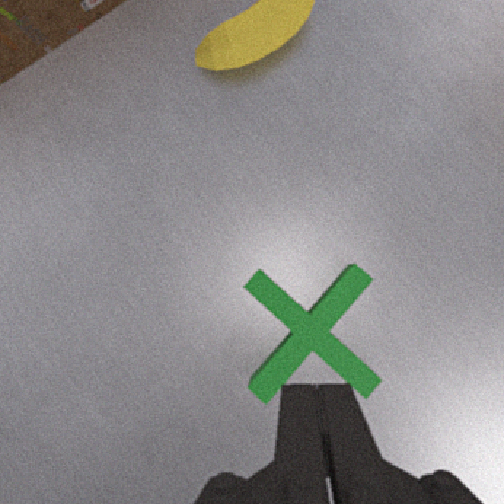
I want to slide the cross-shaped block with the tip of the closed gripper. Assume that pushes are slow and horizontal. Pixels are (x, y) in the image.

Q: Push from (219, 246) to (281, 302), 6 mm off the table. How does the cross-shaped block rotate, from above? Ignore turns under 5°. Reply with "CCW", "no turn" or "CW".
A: no turn
